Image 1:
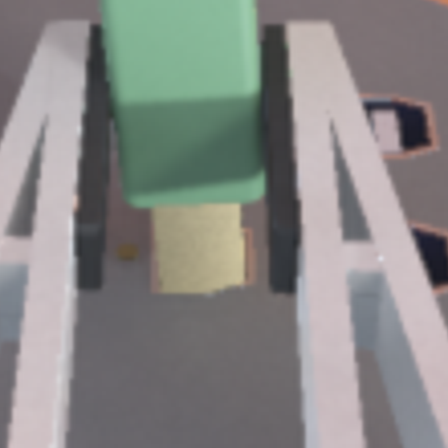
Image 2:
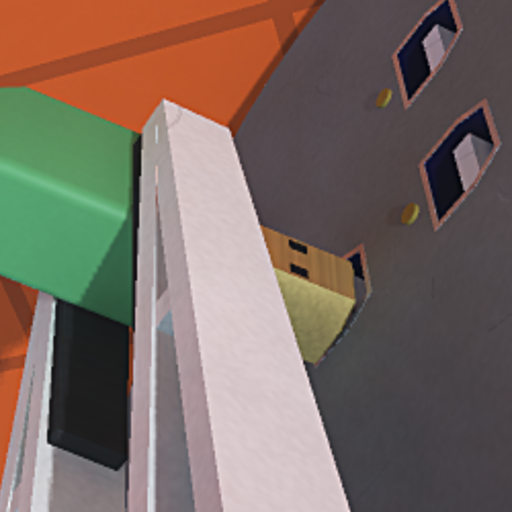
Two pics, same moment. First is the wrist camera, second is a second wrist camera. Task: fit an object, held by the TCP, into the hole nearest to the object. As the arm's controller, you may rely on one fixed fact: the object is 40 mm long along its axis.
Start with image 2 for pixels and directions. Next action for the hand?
Tilt the object's back end 5 degrees closer to the camera, pivoting on its tip. Shift the object 1.0 mm up in the image and 1.5 mm farther from the camera. Then guide it straight in.
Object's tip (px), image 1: (203, 264)
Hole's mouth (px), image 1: (202, 255)
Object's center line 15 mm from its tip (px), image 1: (191, 129)
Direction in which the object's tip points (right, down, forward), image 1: [0.13, 0.82, 0.56]
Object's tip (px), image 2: (335, 309)
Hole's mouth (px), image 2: (338, 299)
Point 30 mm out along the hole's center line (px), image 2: (50, 171)
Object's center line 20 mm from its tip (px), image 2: (136, 229)
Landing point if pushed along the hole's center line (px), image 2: (340, 312)
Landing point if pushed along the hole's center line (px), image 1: (203, 269)
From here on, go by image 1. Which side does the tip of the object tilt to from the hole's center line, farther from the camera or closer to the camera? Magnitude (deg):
3 degrees closer
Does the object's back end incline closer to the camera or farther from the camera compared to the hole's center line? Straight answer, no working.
Farther
